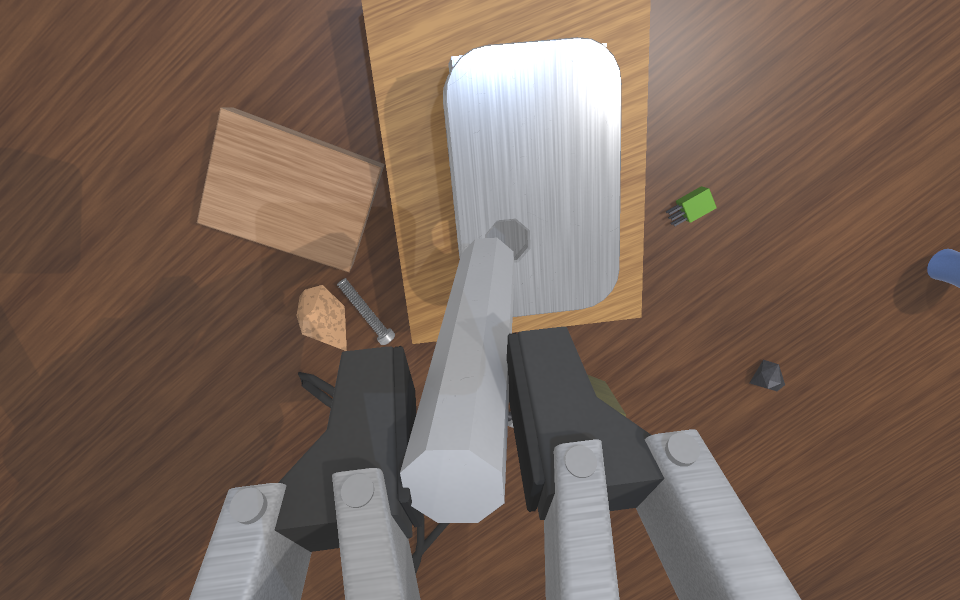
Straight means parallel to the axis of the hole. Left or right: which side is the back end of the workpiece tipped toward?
Left
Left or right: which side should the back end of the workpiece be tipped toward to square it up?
Right
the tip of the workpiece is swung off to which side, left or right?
right
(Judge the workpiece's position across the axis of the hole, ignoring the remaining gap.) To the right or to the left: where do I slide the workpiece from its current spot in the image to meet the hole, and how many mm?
To the right, 11.7 mm
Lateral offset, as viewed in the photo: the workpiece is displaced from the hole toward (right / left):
Left
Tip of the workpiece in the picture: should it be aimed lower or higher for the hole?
lower
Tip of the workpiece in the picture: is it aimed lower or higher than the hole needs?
higher
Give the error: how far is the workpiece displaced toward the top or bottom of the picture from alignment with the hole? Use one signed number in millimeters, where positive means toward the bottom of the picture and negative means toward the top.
-5.1 mm
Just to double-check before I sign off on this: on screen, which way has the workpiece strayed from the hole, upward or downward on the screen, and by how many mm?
Upward, 5.1 mm
